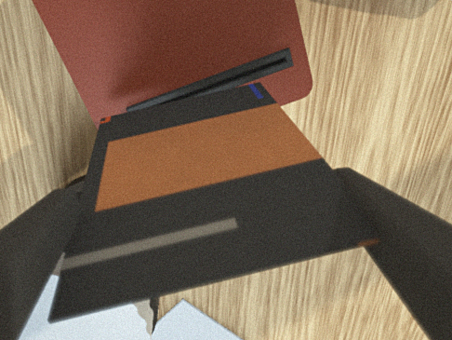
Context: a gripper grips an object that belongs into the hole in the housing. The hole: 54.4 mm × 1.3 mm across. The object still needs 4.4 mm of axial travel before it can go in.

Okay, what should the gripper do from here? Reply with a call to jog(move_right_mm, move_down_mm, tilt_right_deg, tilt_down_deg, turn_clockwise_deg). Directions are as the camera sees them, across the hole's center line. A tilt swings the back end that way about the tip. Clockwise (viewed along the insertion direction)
jog(9.5, -3.4, -5, -6, -8)
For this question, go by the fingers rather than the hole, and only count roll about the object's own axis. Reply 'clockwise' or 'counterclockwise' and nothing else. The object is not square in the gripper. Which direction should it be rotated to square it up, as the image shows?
clockwise
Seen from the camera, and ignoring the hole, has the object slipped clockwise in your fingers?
No
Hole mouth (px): [209, 87]
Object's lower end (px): [181, 100]
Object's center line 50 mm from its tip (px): [197, 171]
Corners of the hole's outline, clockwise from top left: [137, 111], [281, 58], [282, 62], [138, 115]
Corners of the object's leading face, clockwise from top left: [105, 116], [255, 82], [256, 85], [106, 119]
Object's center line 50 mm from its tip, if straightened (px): [176, 148]
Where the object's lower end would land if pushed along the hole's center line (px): [181, 98]
